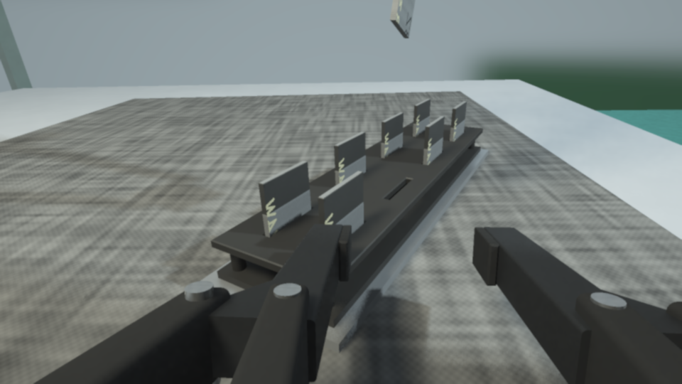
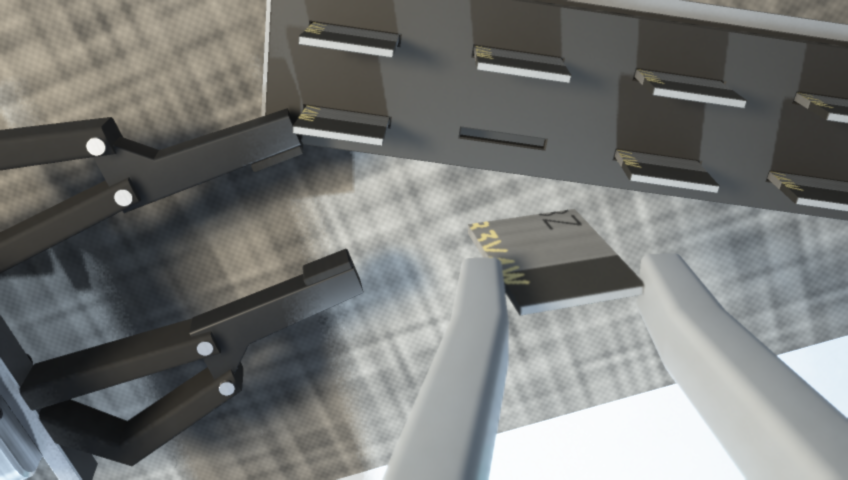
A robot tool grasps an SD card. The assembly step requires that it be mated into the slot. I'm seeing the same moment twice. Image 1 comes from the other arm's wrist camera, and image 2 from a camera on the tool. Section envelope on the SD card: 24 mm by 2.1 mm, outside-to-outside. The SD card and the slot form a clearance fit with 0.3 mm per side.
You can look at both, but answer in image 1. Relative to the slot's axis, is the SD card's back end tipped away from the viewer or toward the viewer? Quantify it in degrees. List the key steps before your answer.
If it were straight, the SD card would be seen about 89° from end-on
It's seen about 103° from end-on
Its back end leans 103 - 89 = 14° away from the viewer, so its leading end points toward the viewer
Answer: Away, 14 deg
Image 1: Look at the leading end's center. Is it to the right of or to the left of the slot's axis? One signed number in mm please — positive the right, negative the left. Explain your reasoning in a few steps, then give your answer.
Leading end at (400, 30), slot at (398, 187)
Gap along the axis ≈ 62.8 mm
Pushed straight in, it lands at (395, 187)
Its miss has a component of 2.5 px to the left
Scale that way ≈ 2.33 px/mm
Offset = 2.5 / 2.33 = 1.1 mm
Answer: -1.1
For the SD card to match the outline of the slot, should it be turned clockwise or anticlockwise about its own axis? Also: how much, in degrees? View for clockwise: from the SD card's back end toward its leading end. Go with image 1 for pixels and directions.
Clockwise, 10 deg
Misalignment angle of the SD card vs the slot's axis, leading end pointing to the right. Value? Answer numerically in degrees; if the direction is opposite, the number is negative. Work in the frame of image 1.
-8
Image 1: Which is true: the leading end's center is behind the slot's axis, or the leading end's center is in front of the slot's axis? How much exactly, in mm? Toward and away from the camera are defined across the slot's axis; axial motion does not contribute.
Behind, 0.5 mm
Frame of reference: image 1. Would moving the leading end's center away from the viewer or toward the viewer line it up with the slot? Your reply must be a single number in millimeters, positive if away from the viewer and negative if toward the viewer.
-0.5
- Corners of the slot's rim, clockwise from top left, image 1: (382, 198), (406, 177), (412, 178), (389, 199)
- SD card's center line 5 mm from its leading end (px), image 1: (402, 15)
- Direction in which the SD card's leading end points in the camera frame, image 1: [-0.15, 0.97, 0.18]
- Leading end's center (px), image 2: (521, 220)
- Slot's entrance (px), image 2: (503, 138)
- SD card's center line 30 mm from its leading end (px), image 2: (579, 294)
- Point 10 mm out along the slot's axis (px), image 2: (505, 149)
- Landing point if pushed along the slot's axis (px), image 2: (503, 134)
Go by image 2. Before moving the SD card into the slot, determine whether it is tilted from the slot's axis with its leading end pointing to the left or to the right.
Left
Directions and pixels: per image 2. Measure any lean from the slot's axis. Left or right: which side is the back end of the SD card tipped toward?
Right
